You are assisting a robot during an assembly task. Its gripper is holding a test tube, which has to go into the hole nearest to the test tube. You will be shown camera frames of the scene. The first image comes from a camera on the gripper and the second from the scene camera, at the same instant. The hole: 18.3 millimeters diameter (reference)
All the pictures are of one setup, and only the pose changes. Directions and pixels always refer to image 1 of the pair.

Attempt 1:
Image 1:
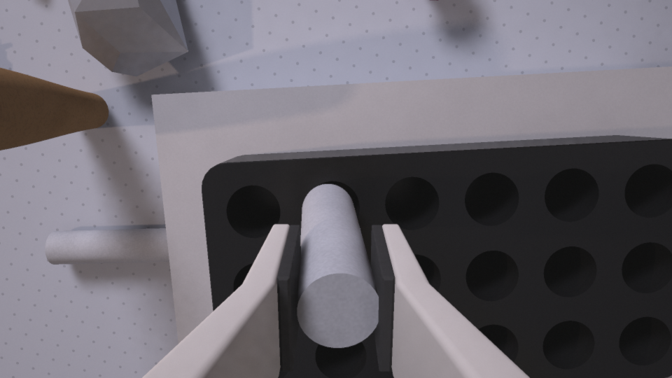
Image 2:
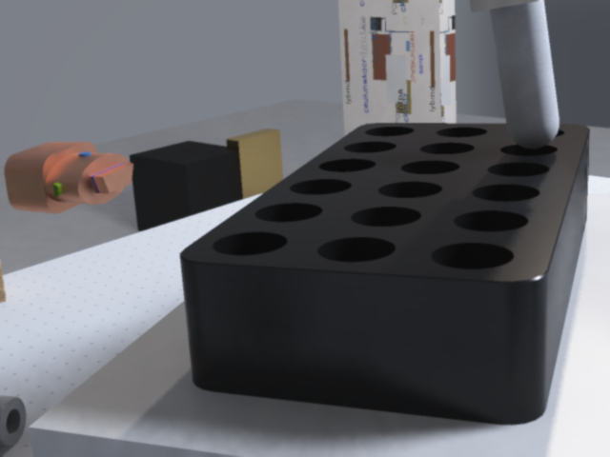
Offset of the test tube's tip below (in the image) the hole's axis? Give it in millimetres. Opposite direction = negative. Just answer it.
-2.1
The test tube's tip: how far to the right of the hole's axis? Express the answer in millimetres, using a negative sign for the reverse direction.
-1.9
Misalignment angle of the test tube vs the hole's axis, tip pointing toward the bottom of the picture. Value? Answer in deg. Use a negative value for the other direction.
-7.8
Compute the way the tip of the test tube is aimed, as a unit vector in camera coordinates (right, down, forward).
[-0.05, -0.28, 0.96]

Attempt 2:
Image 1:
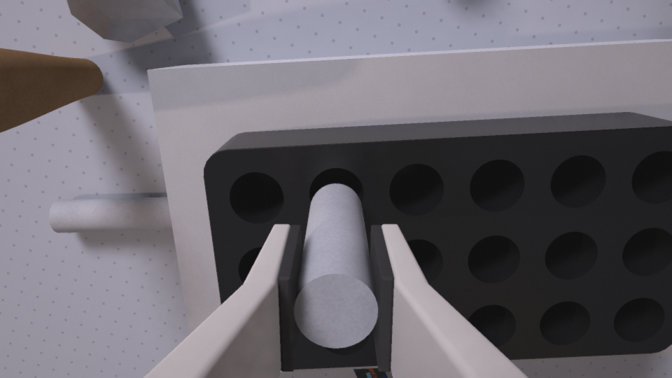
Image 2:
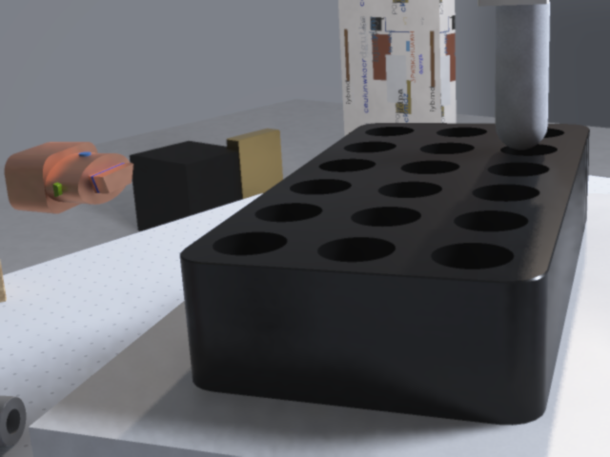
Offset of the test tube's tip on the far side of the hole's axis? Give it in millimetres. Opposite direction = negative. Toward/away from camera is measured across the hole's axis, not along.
2.5
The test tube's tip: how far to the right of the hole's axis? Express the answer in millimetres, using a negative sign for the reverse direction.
-0.2
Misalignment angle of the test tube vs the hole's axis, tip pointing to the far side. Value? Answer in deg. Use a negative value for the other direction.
0.0
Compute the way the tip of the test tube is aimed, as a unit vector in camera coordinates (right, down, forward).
[0.00, -0.29, 0.96]

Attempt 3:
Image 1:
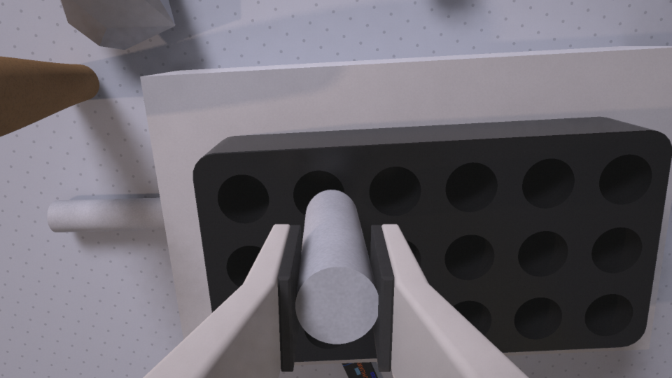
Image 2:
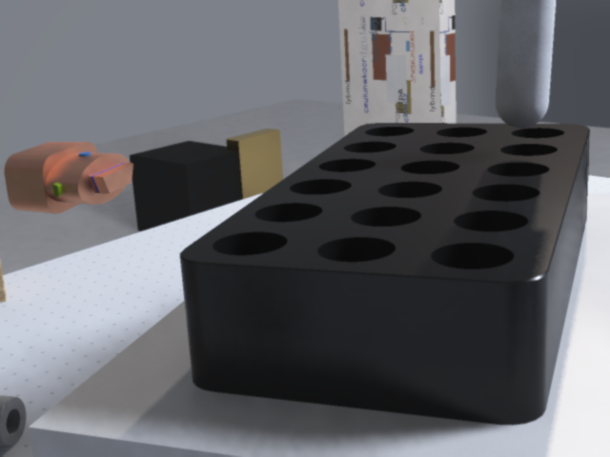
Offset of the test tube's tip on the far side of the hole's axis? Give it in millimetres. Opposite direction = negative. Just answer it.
1.7
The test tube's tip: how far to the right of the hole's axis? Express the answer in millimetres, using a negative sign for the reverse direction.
4.5
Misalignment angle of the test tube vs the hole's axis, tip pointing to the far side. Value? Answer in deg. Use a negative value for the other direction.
3.2
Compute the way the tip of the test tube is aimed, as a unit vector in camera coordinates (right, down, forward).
[-0.03, -0.23, 0.97]

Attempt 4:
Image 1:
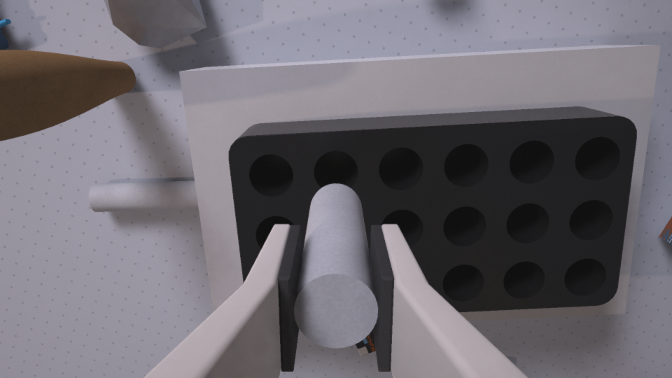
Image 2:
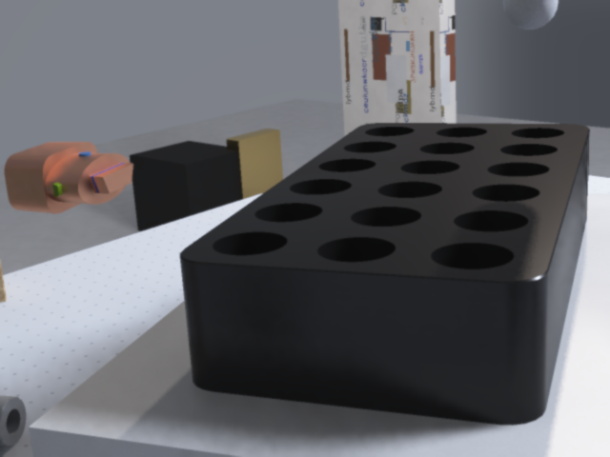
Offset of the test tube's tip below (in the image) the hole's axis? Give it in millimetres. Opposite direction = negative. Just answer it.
0.0
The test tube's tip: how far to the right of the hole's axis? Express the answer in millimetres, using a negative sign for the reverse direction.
0.0
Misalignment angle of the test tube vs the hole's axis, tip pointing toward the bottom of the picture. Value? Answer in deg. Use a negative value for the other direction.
0.0
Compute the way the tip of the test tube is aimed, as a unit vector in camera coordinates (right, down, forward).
[0.00, -0.29, 0.96]
